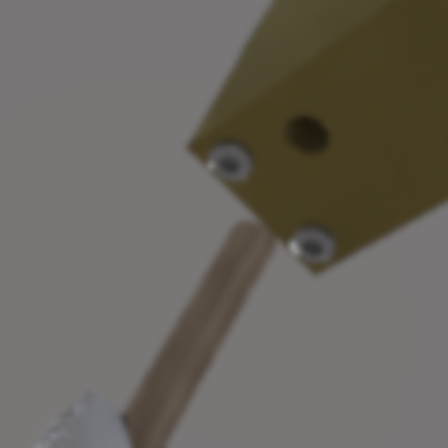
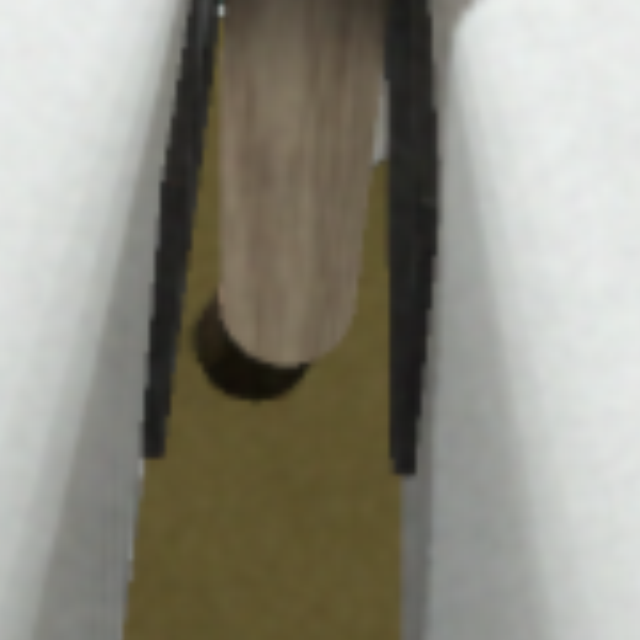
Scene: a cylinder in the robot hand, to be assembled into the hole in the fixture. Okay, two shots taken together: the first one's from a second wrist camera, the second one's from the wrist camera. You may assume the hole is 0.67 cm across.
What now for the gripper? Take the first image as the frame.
Swing the cylinder's tail end 3° right and 8° toward the camera, pivoting on its tip. Shift the cylinder 3 mm away from the camera. Then slide it straight in.
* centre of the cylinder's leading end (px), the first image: [254, 238]
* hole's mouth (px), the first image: [306, 135]
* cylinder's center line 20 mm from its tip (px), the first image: [191, 347]
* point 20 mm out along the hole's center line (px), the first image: [265, 219]
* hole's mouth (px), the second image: [255, 339]
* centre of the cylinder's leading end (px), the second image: [287, 299]
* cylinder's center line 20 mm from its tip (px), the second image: [297, 150]
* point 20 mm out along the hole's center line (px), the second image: [262, 275]
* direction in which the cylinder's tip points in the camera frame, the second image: [-0.08, 0.47, 0.88]
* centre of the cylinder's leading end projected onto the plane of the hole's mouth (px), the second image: [275, 382]
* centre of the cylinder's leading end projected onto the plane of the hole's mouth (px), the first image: [311, 122]
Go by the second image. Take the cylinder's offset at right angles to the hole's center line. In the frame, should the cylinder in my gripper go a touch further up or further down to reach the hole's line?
up
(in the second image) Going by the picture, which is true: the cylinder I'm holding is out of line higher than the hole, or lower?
lower
